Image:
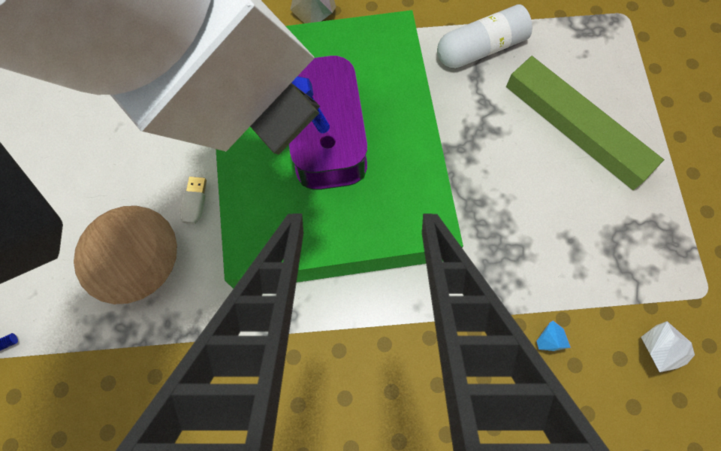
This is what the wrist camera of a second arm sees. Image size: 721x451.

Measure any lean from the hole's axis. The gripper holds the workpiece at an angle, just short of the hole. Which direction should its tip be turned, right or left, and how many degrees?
Left, 13 degrees
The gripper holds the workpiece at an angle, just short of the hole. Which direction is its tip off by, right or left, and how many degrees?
Right, 13 degrees
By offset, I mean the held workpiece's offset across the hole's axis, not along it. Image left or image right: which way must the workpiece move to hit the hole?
Image right
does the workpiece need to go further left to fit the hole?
no
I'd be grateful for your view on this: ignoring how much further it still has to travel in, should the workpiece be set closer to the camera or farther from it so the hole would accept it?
closer
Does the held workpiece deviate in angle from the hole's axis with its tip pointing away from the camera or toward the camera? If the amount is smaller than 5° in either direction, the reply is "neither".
neither
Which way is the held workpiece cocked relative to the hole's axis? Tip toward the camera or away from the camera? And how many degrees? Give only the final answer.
3° toward
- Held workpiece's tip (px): x=323, y=127
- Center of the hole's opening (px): x=327, y=141
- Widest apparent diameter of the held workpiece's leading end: 13 px
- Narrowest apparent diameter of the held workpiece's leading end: 11 px
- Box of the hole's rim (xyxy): [320, 135, 334, 148]
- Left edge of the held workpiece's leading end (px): x=317, y=129
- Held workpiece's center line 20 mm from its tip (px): x=313, y=110
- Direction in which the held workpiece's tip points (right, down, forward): [0.24, 0.32, 0.92]
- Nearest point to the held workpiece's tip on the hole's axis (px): x=326, y=130
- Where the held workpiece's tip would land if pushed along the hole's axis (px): x=325, y=139
